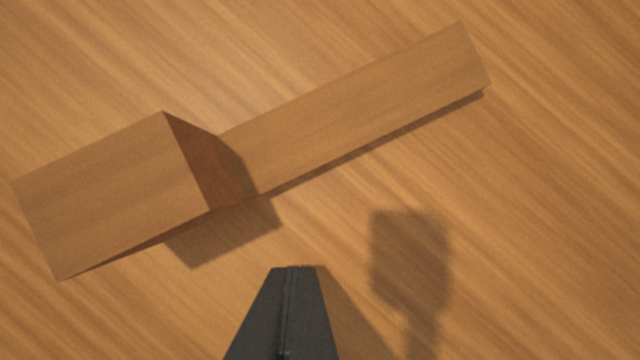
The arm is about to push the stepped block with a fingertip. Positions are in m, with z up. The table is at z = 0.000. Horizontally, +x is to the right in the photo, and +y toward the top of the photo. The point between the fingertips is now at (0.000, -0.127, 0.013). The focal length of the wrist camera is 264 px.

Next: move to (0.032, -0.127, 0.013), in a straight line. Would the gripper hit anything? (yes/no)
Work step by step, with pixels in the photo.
Path of the gripper's tip: (293, 272) to (372, 271)
Height above the table: 0.013 m to 0.013 m
Nothing is in the way.
Answer: no
